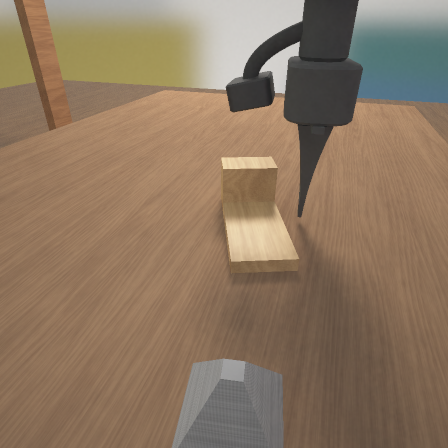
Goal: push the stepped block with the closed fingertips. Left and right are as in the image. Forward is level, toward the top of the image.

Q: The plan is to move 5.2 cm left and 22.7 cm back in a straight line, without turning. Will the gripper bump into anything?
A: Yes
